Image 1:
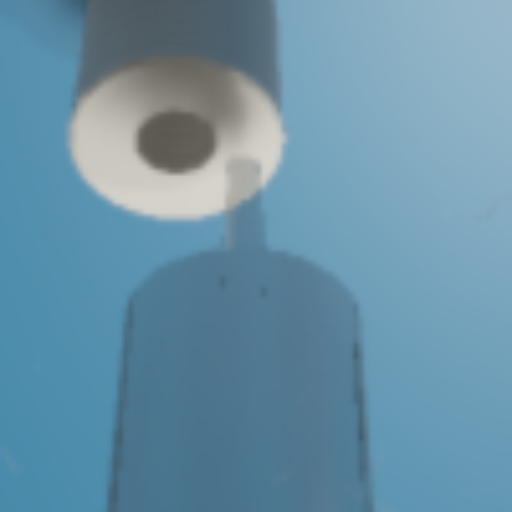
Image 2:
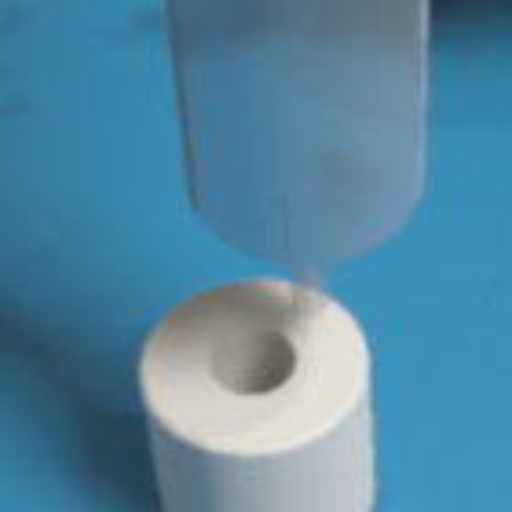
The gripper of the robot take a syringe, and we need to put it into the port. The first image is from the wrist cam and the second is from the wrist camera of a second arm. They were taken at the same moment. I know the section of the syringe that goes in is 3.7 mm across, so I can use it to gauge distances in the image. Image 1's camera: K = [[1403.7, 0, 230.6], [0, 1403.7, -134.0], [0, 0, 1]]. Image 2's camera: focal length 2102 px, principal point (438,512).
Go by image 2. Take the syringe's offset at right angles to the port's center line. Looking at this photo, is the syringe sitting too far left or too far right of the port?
It's sitting too far right.

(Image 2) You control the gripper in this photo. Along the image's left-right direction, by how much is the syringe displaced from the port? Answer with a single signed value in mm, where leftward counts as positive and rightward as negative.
-5.4 mm

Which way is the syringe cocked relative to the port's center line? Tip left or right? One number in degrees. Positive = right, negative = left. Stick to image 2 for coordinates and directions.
-1

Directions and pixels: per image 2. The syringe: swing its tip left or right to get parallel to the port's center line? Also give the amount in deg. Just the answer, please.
1° right

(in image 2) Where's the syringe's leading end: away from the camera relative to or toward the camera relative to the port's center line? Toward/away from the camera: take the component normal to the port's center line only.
away

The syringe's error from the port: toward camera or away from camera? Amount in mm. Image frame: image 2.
Away from camera, 3.2 mm.

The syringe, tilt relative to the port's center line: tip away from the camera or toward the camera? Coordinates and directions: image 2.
away

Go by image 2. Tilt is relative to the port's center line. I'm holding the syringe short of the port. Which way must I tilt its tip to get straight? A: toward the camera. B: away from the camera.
A

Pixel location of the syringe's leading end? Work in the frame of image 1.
(244,166)

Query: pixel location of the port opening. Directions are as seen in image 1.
(176,142)

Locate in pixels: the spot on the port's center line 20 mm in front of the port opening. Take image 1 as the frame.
(167,313)

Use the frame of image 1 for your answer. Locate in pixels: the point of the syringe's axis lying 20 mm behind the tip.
(242,357)

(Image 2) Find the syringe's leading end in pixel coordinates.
(310,304)

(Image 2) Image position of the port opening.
(253,361)

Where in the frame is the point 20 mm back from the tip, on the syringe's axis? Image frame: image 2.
(303,146)

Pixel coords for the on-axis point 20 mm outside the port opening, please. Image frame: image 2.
(233,196)

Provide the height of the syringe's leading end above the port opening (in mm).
3.0

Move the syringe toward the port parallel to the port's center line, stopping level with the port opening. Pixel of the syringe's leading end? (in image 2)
(312,327)

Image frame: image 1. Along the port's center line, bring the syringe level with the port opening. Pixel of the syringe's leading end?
(244,143)

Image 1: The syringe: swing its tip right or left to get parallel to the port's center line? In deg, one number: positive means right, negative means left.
-1
